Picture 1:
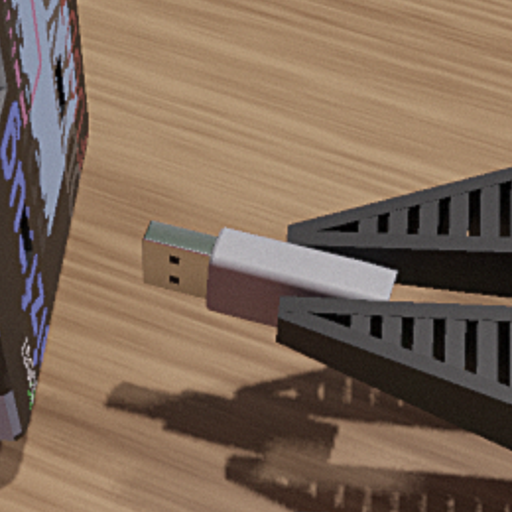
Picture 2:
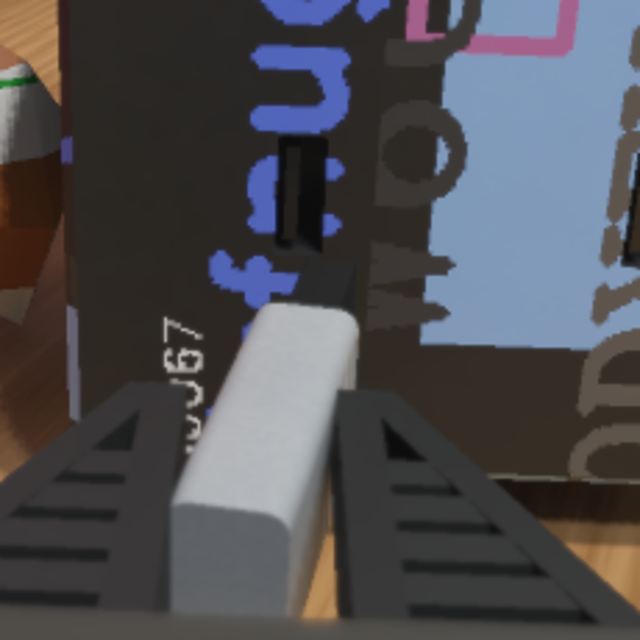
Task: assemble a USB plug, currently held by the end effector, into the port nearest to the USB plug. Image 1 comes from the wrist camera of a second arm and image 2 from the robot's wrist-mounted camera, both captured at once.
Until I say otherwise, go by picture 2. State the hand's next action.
Swing the USB plug's back end 10° right, pivoting on its tip. Shift the USB plug 2.1 mm left and 4.5 mm closer to the camera. Then slide it straight in.
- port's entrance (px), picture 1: (26, 237)
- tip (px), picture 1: (146, 252)
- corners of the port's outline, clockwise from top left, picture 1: (24, 201), (33, 250), (28, 272), (19, 224)
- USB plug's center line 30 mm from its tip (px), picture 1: (315, 294)
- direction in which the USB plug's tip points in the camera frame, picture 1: [-0.95, -0.28, 0.16]
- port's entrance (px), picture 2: (300, 196)
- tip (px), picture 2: (328, 320)
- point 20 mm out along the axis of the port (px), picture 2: (302, 273)
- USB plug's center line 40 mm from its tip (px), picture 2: (231, 580)
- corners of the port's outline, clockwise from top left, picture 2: (278, 135), (328, 137), (322, 256), (273, 254)
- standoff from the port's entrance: 20.2 mm
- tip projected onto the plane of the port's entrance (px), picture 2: (323, 238)
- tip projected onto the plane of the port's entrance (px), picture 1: (31, 242)

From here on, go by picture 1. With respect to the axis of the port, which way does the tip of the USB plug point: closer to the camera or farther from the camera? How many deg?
farther, 5°

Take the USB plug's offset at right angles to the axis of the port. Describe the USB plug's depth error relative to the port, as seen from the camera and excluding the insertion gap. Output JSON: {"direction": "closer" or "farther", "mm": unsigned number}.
{"direction": "farther", "mm": 4.9}

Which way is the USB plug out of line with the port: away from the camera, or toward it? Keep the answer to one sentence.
It is out of line away from the camera.
